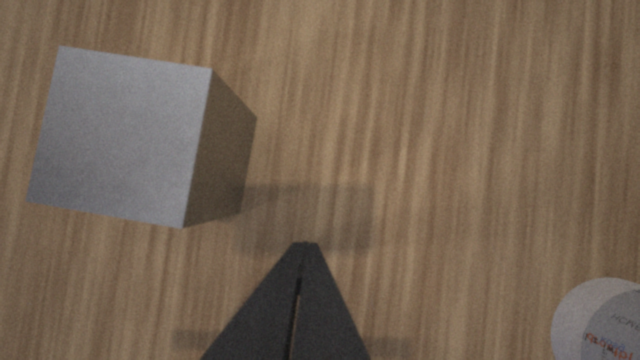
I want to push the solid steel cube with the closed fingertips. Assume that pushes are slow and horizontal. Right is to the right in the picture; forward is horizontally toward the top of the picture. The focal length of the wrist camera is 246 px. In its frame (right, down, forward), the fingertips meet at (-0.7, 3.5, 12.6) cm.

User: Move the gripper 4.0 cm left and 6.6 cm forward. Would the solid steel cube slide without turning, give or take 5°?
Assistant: No
